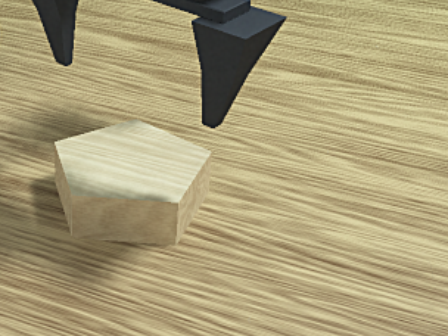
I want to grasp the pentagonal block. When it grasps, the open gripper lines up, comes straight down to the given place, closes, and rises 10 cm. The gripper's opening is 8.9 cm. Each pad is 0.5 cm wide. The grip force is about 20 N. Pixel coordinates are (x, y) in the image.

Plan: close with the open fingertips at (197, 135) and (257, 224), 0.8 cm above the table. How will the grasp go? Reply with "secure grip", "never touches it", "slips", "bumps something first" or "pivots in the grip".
never touches it
